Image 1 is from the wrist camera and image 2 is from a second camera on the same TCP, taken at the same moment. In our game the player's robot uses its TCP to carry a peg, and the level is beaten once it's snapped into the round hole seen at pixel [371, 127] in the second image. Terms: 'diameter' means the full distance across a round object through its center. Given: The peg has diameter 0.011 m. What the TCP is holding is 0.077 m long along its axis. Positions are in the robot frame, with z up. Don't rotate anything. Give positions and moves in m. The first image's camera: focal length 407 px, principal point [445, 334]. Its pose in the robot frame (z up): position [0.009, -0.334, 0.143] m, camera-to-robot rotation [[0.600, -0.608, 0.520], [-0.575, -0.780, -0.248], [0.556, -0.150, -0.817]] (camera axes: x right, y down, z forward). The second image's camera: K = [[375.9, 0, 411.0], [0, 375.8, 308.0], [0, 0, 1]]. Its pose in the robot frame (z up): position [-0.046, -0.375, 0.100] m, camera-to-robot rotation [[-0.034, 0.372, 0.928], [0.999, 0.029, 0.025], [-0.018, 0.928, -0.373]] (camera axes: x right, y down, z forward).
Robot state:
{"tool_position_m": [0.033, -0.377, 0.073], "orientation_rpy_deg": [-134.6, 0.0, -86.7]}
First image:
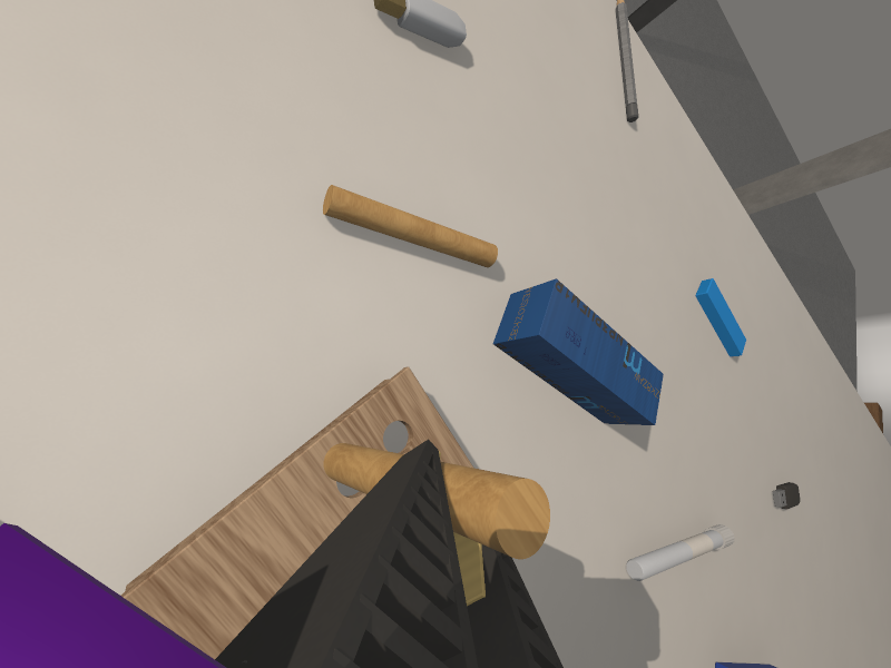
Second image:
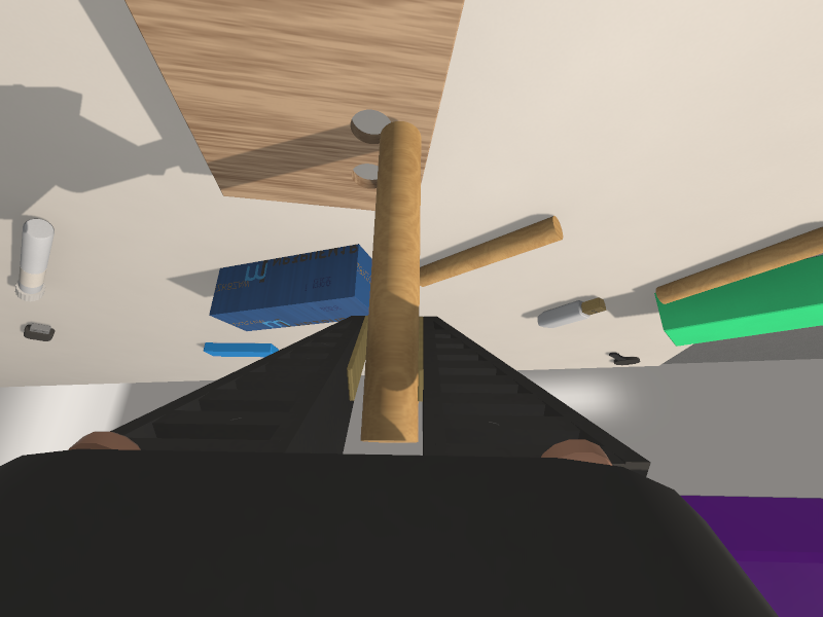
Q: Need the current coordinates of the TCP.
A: [0.033, -0.377, 0.073]
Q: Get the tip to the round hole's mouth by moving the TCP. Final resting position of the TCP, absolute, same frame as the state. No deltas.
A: [0.033, -0.385, 0.070]
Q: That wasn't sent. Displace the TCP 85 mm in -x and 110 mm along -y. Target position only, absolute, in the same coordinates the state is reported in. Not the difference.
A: [-0.052, -0.487, 0.073]
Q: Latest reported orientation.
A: [-134.6, 0.0, -86.7]
